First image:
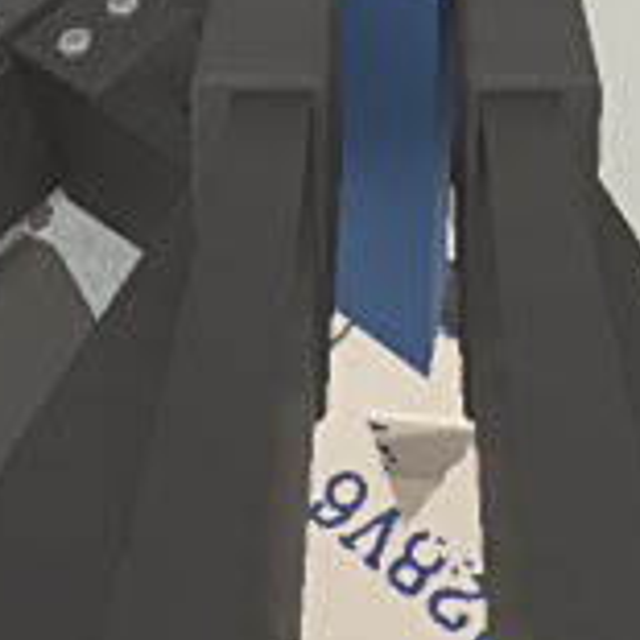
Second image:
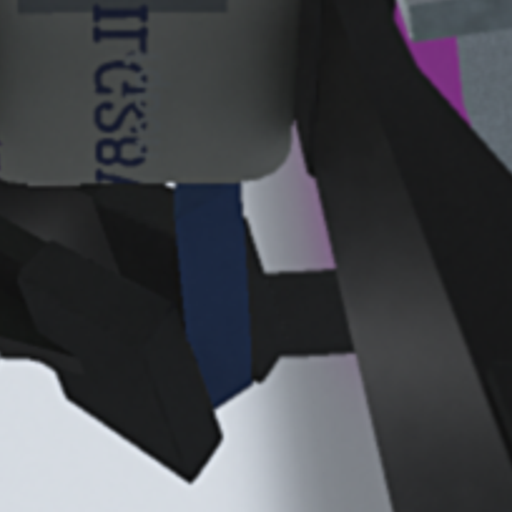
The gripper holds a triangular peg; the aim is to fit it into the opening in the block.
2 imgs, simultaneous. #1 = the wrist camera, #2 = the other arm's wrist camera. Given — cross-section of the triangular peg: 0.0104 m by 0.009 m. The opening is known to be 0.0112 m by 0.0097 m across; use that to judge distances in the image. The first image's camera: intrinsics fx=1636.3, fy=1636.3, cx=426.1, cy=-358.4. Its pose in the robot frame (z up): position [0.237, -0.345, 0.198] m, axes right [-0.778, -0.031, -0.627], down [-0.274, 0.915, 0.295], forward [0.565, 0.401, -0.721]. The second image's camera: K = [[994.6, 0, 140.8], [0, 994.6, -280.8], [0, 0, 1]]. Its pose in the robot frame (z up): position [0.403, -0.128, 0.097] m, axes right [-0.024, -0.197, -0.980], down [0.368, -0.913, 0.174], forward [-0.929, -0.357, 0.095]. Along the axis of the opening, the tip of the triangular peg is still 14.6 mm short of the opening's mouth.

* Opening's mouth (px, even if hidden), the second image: (181, 86)
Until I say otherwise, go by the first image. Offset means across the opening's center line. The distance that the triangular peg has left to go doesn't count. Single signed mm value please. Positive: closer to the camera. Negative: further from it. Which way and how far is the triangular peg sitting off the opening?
-2.1
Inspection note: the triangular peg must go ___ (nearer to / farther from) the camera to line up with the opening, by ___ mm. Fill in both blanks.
Nearer to, 2.1 mm
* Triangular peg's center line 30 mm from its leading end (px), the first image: (407, 83)
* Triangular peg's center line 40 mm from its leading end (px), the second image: (212, 367)
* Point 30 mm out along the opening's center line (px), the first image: (370, 233)
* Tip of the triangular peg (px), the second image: (196, 181)
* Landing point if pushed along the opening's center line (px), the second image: (198, 91)
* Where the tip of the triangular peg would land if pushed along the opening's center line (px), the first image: (425, 428)
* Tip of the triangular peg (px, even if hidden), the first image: (404, 327)
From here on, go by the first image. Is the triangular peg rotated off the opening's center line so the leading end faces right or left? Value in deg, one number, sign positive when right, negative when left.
-7.7
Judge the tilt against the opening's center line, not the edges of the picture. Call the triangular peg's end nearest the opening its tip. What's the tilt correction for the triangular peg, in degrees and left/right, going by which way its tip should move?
7.7° right
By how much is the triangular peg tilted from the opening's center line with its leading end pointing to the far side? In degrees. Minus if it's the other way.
1.9
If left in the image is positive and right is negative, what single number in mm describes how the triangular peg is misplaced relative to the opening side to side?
-1.2 mm
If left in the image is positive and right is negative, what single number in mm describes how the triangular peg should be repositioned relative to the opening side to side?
+1.2 mm
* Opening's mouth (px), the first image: (417, 452)
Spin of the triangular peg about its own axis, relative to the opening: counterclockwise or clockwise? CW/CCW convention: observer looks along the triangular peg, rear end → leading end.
Counterclockwise
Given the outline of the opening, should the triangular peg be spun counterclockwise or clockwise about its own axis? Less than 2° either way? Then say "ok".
Clockwise
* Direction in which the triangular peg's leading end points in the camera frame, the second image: [-0.08, -0.90, -0.43]
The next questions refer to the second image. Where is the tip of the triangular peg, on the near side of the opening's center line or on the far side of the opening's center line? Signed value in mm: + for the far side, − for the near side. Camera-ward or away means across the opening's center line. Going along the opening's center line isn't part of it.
-0.8
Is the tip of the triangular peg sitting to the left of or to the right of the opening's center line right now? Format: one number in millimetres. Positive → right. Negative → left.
2.3
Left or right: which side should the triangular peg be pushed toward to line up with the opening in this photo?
left
